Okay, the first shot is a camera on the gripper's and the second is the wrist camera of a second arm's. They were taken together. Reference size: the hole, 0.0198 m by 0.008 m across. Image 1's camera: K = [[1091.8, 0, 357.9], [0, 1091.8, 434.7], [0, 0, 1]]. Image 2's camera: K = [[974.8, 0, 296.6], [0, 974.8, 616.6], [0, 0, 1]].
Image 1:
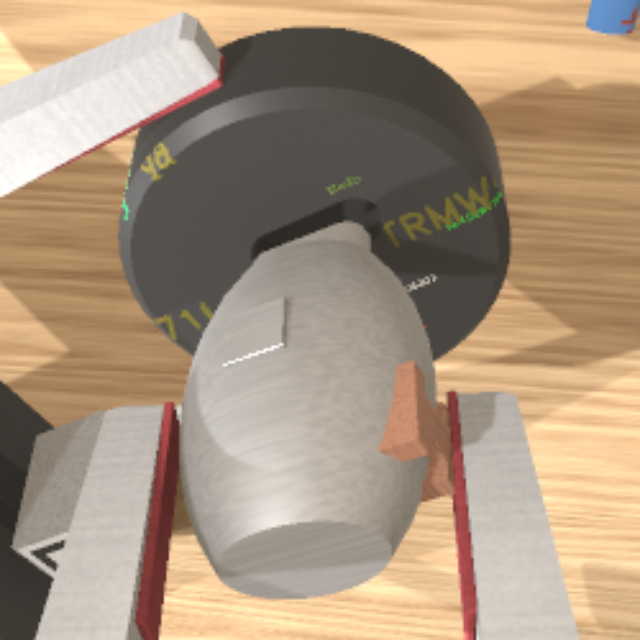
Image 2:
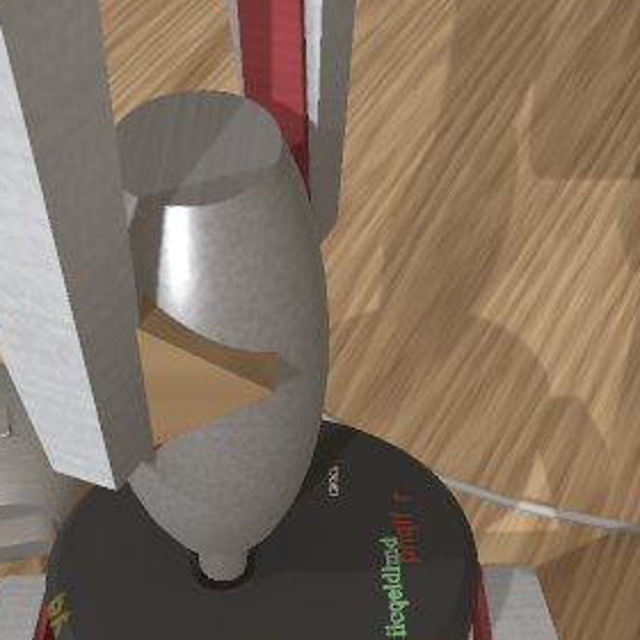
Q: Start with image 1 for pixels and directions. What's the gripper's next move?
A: Tilt the gripped component's tail end 3° towards the camera, pivoting on its leading end. Move the gripped component 1.0 mm towards the camera. Then slide it straight in.
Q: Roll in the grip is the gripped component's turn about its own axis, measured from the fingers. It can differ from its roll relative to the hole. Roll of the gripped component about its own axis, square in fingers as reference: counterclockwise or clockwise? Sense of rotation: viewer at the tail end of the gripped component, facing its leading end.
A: Counterclockwise
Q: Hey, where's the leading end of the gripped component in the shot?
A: (310, 251)
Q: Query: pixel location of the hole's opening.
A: (316, 238)
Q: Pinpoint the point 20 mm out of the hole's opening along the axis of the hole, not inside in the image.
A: (314, 342)
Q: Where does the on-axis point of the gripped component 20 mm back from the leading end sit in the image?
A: (308, 360)
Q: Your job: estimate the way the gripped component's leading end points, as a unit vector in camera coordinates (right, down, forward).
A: [-0.01, -0.79, 0.61]
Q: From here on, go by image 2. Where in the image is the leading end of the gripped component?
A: (226, 530)
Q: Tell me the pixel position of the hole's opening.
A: (225, 531)
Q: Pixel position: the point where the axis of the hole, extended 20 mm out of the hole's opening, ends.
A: (207, 408)
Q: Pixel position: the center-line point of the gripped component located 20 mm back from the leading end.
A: (216, 407)
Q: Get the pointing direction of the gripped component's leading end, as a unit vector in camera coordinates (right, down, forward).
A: [0.00, 0.61, 0.79]
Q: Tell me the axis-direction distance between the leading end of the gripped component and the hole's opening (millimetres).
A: 1.5
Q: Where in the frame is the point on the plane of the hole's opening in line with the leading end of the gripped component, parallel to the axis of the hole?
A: (228, 538)
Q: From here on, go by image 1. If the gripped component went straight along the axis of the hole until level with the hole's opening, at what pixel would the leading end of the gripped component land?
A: (310, 244)
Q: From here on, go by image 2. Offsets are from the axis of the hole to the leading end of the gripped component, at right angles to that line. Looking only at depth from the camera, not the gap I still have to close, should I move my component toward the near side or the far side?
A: Toward the far side.
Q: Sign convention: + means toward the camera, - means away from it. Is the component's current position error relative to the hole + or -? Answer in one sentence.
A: The error is +.
